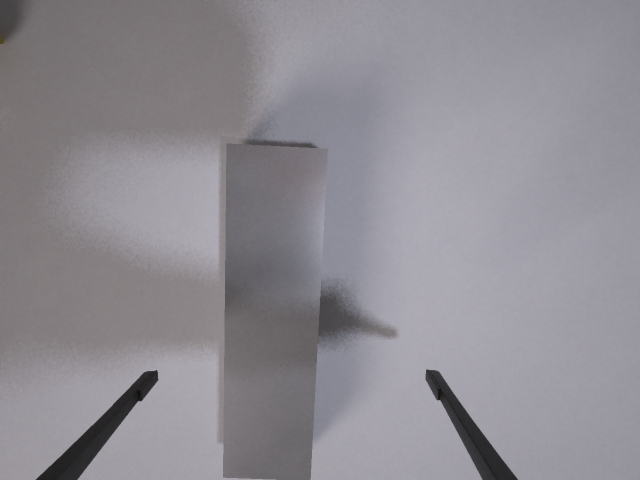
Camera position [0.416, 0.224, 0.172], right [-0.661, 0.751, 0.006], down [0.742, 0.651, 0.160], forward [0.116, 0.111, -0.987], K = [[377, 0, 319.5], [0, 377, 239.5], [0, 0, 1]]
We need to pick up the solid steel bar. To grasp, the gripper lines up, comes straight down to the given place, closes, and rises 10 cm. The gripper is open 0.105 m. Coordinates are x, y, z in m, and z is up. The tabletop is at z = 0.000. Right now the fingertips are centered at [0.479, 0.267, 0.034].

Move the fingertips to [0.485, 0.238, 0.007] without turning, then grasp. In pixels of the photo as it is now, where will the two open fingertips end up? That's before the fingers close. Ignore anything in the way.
[124, 314] and [354, 313]

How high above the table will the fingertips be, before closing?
0.007 m

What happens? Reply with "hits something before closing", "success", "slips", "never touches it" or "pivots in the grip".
success

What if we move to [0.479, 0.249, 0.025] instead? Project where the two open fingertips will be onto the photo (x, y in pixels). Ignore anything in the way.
[131, 337] and [387, 336]

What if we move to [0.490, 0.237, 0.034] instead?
[79, 345] and [350, 344]

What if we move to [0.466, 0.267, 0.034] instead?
[179, 350] and [449, 350]

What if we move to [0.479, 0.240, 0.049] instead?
[76, 349] and [381, 348]

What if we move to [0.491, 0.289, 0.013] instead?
[200, 398] and [429, 397]

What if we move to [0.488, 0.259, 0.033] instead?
[129, 377] and [395, 376]
